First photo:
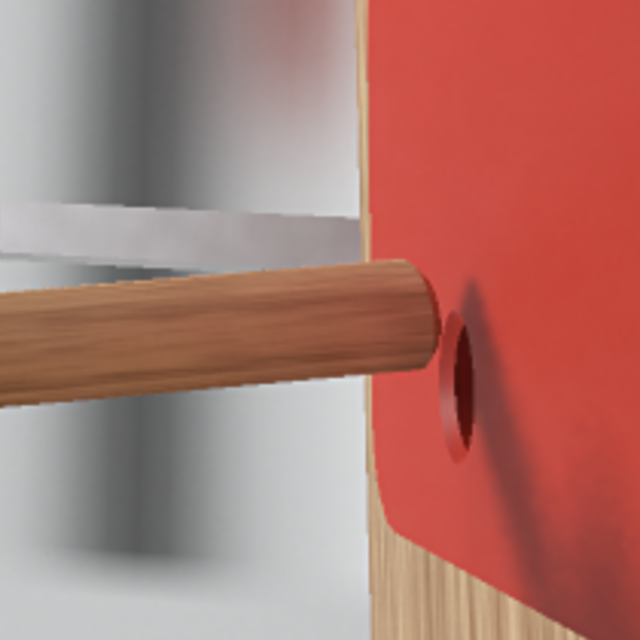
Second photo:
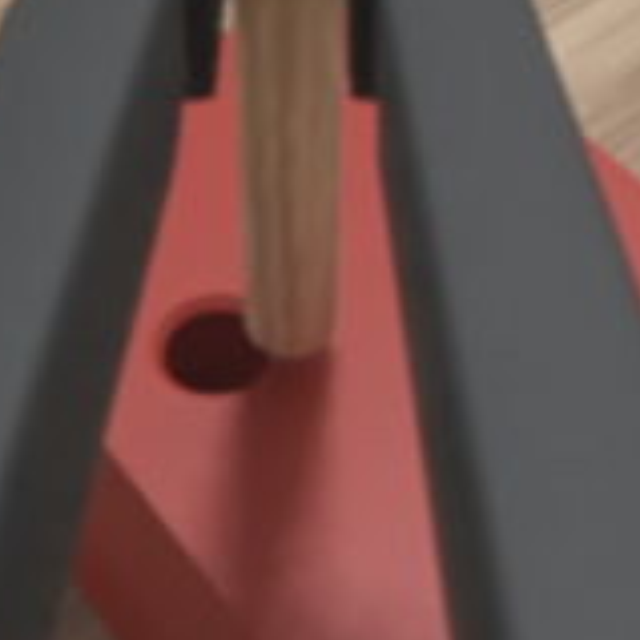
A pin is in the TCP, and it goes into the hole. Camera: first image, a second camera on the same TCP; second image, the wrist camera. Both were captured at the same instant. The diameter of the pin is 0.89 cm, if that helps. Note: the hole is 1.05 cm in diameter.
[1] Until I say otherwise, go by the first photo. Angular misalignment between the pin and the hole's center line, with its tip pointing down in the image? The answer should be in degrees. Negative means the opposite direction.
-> -8
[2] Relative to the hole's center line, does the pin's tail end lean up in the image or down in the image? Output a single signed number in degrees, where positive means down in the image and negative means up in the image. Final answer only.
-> 8
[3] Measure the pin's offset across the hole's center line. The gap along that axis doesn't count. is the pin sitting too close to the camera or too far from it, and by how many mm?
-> too close to the camera, 4.6 mm
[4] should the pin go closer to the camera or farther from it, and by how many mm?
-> farther from the camera, 4.6 mm
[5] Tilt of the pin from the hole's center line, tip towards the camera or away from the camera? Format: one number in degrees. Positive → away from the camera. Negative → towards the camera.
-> 13
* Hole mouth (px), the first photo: (455, 386)
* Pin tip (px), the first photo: (422, 313)
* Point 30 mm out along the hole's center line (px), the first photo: (90, 364)
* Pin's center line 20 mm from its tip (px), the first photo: (184, 333)
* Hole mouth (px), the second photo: (215, 343)
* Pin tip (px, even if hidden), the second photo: (291, 318)
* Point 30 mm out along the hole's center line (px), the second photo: (203, 104)
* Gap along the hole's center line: 3.6 mm
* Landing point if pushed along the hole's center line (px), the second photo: (292, 345)
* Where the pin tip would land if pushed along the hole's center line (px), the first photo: (467, 315)
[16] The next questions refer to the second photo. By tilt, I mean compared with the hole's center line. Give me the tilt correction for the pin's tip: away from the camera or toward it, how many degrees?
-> Toward the camera, 15°
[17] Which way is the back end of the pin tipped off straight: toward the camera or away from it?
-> The back end is tipped toward the camera.
